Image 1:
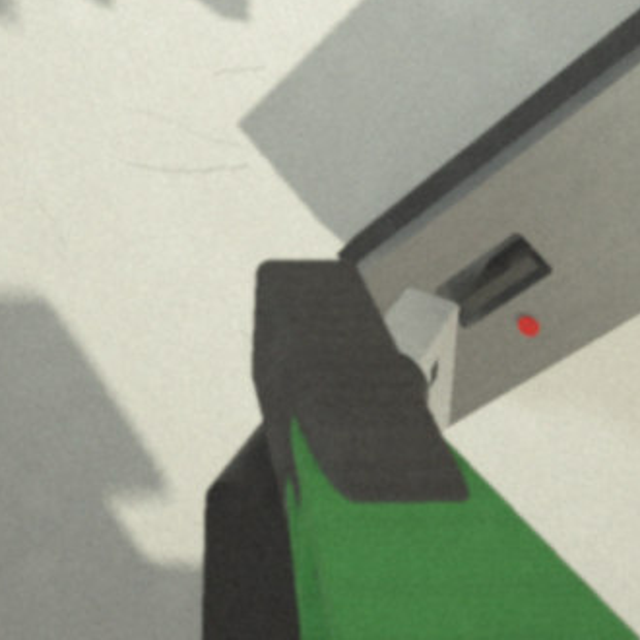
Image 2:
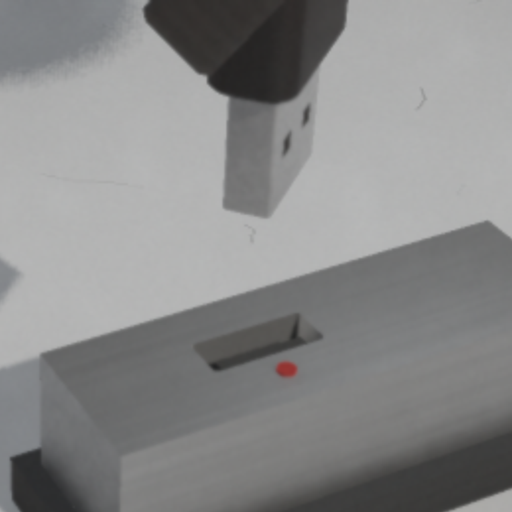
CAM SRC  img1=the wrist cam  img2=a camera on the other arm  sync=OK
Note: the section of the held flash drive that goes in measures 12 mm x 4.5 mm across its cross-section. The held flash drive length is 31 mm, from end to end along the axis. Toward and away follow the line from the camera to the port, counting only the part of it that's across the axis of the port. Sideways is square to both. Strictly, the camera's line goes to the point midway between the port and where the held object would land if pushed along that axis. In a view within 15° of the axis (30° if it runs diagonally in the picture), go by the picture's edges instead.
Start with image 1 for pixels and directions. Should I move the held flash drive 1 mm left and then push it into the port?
No. That move goes the wrong way. Roll the held flash drive 39.5 deg clockwise, as seen from its back end. Shift the held flash drive 1 mm right. Then guide it straight in.

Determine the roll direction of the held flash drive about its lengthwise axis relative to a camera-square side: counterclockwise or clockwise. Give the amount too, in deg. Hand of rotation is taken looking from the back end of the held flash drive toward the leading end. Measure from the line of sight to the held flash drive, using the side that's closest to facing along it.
23.1 deg counterclockwise

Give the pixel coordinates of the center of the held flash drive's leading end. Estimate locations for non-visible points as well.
(428, 355)

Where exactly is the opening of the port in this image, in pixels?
(490, 281)

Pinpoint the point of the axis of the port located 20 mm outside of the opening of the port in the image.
(426, 384)

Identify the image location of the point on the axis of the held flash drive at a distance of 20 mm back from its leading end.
(331, 498)

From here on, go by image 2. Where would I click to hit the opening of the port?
(257, 341)

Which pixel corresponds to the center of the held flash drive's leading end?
(267, 182)

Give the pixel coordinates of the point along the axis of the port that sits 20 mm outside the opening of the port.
(277, 158)

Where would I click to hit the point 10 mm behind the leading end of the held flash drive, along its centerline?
(275, 79)

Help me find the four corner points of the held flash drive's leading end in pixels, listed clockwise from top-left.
(266, 145), (312, 154), (269, 221), (221, 210)

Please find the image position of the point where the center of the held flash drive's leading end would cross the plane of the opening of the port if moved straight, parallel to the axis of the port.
(252, 335)

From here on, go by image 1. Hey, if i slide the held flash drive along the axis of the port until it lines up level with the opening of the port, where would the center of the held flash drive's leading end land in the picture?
(482, 272)
